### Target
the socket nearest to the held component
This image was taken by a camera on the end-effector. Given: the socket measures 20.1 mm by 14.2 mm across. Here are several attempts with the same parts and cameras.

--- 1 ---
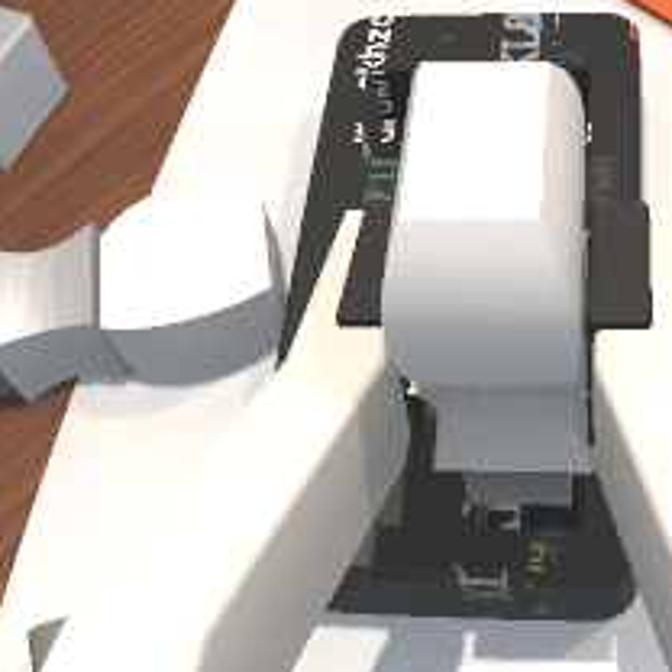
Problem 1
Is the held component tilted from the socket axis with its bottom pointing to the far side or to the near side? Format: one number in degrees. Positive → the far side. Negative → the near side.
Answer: 0
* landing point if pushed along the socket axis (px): (528, 460)

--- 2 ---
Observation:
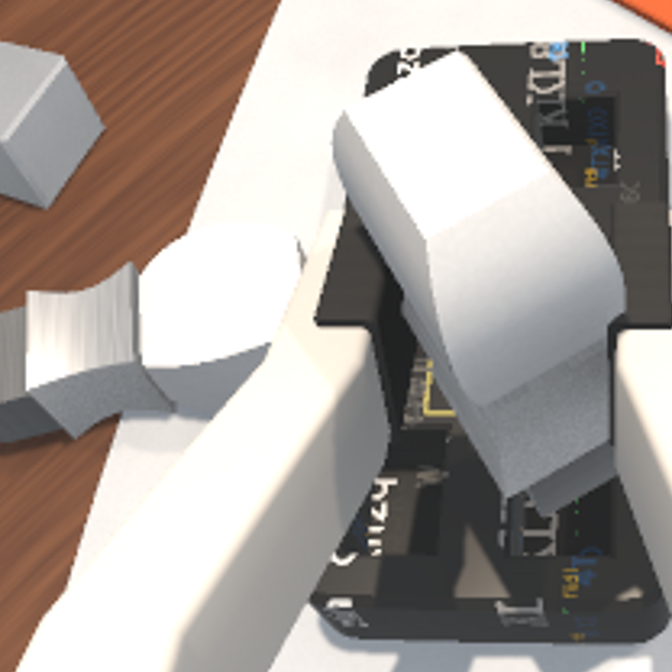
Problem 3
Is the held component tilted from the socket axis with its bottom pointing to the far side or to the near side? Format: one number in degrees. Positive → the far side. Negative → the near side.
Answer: -1
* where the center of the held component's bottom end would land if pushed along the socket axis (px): (559, 474)

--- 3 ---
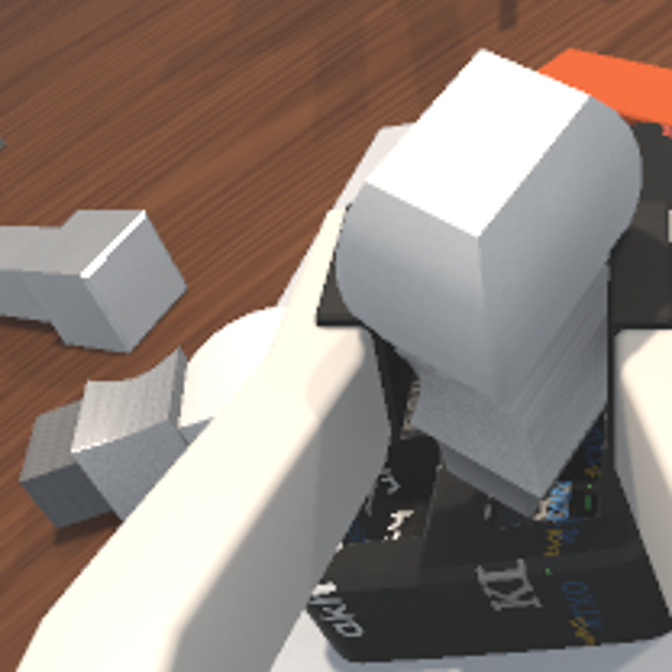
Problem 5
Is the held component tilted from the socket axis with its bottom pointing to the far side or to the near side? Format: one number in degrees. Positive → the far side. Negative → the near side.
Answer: 24
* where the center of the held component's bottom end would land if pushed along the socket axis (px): (537, 465)
